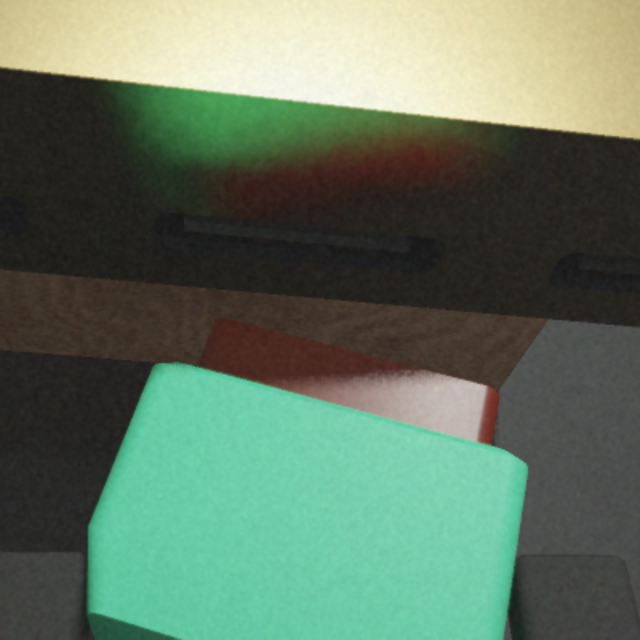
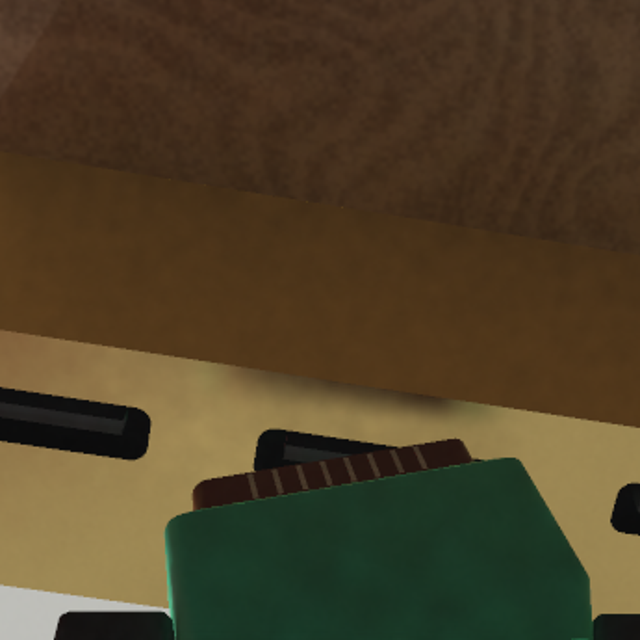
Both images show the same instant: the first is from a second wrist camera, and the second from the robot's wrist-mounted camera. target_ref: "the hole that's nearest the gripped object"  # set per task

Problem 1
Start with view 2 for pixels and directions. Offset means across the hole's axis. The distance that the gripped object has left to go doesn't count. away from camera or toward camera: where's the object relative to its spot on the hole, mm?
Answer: toward camera, 6 mm
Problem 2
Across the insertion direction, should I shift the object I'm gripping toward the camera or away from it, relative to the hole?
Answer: I should shift it away from the camera.
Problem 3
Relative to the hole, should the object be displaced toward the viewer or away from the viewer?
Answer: Away from the viewer
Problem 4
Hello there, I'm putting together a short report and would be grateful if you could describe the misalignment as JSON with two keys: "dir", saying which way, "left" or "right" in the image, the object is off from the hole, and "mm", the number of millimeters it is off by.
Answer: {"dir": "left", "mm": 5}
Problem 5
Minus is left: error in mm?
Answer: -5 mm
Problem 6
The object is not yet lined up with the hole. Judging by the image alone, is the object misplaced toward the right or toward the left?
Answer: Toward the left
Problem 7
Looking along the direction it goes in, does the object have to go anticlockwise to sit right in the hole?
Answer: No
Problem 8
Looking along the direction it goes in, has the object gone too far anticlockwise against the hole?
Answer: Yes
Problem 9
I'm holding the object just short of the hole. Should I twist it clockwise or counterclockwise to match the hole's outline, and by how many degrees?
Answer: Clockwise, 9 degrees.
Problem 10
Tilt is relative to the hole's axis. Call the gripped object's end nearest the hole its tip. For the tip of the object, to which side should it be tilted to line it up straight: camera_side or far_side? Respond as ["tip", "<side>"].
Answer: ["tip", "far_side"]
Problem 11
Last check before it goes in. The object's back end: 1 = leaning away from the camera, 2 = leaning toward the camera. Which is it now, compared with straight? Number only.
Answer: 1
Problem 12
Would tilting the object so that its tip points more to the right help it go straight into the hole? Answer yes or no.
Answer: yes
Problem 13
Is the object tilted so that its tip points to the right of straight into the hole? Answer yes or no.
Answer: no
